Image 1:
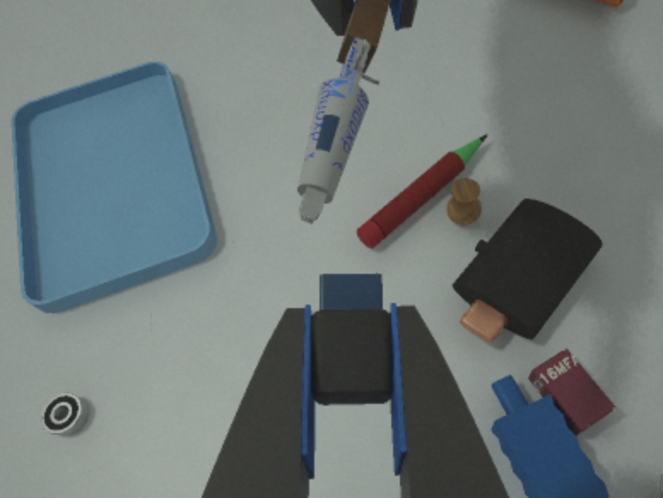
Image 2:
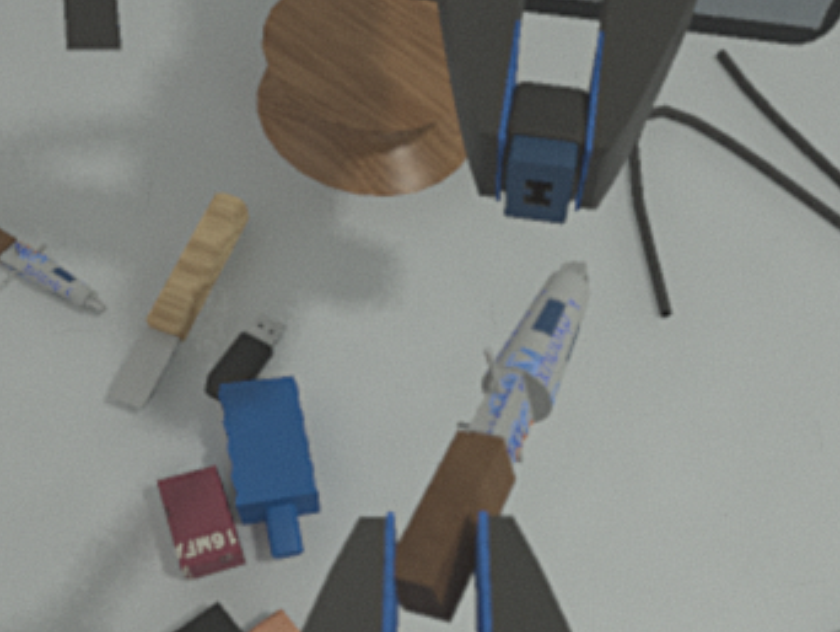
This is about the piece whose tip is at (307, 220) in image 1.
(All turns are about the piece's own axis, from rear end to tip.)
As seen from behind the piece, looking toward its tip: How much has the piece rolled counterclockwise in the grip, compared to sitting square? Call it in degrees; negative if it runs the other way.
+17
